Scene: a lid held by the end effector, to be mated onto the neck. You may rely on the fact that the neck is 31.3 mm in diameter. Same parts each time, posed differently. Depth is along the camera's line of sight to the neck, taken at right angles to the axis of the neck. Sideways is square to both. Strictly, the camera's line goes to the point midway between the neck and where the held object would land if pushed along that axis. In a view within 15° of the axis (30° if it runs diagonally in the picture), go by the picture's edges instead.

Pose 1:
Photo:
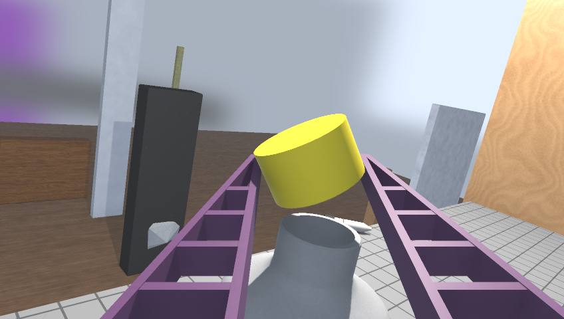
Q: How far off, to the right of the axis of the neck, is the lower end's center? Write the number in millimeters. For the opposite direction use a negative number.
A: -4
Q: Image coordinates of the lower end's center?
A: (319, 183)
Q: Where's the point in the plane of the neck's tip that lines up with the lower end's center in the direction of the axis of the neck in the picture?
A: (310, 224)
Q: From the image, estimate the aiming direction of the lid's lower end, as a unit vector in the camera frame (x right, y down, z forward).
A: [0.38, 0.89, 0.25]

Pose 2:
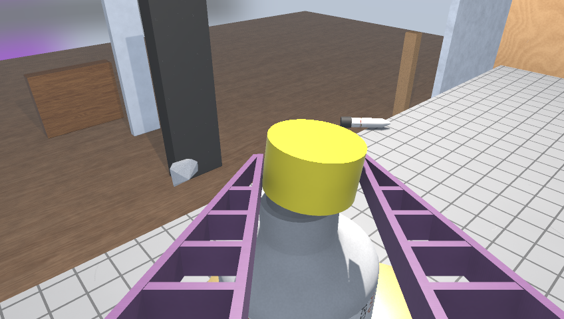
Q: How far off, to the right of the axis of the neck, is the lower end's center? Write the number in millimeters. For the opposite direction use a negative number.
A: 3
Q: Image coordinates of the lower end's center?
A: (308, 187)
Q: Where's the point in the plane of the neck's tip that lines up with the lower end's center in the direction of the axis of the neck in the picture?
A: (308, 197)
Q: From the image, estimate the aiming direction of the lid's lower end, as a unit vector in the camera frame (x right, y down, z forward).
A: [-0.12, 0.88, 0.47]

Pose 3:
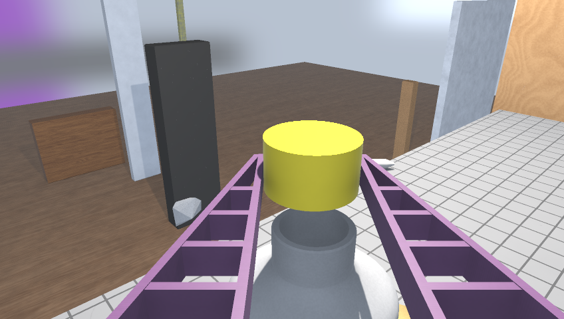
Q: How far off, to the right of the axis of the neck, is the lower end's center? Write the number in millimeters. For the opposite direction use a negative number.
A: -2
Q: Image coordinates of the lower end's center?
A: (310, 187)
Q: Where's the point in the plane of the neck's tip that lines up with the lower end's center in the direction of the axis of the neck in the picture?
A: (309, 213)
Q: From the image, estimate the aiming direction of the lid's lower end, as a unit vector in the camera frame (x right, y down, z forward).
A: [-0.01, 0.91, 0.41]

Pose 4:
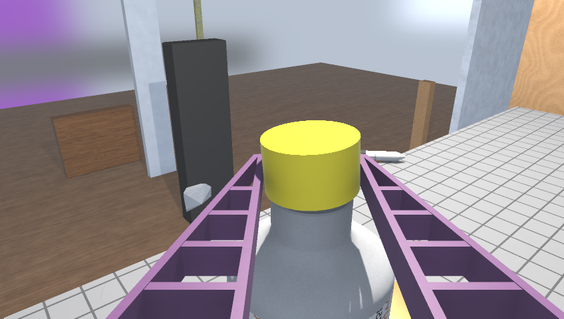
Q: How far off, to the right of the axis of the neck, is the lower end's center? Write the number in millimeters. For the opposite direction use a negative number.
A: 0
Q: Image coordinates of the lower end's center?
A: (311, 187)
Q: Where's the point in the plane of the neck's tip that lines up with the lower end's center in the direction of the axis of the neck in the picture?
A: (311, 193)
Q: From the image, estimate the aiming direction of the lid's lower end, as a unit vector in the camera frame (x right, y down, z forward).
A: [0.07, 0.92, 0.39]

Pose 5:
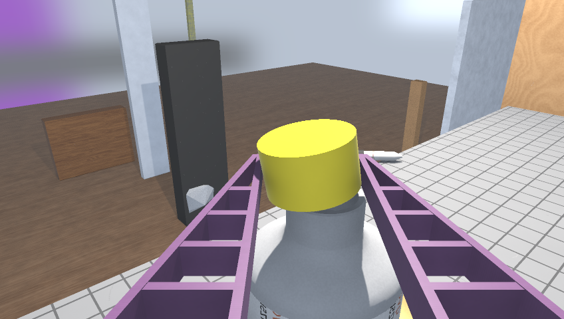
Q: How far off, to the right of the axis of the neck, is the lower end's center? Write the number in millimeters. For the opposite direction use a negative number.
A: -5
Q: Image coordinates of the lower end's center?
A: (313, 186)
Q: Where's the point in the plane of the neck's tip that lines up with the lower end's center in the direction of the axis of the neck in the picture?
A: (313, 199)
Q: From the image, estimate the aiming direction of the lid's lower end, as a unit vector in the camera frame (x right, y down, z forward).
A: [0.17, 0.90, 0.40]

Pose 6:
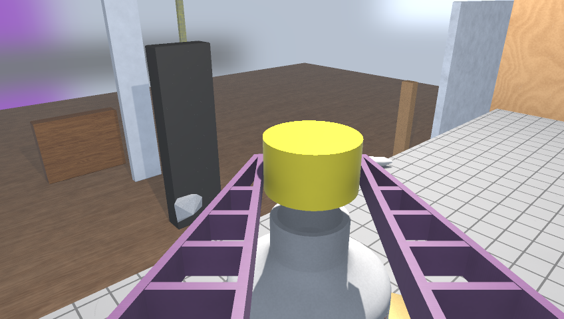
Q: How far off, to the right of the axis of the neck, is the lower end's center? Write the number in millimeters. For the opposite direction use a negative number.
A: 0
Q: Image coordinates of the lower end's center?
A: (310, 187)
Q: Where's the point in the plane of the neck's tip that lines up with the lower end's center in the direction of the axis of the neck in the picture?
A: (310, 214)
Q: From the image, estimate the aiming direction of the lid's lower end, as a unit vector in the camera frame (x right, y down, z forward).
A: [0.00, 0.92, 0.40]

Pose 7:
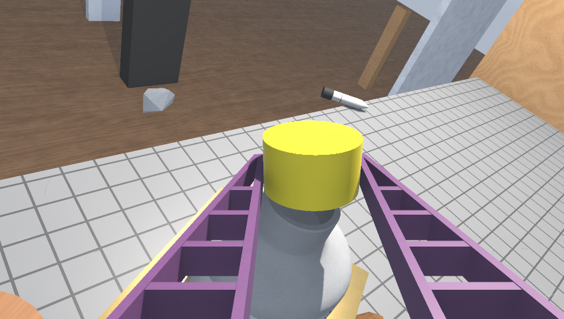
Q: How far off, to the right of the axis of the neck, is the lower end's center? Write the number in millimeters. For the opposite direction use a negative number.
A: 0
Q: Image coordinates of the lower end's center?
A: (310, 187)
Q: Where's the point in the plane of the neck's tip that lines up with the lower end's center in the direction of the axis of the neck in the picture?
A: (304, 200)
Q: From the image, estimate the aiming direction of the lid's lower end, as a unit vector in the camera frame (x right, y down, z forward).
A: [0.00, 0.92, 0.40]

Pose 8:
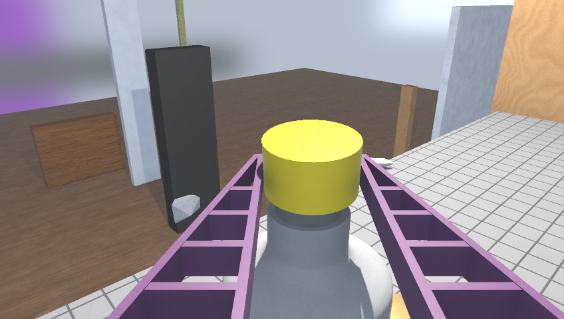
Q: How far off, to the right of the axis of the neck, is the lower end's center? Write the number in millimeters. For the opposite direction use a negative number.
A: 1
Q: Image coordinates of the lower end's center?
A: (311, 187)
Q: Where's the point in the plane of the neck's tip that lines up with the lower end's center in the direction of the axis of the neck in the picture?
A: (310, 203)
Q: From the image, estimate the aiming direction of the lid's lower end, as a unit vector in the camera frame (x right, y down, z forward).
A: [0.02, 0.88, 0.47]
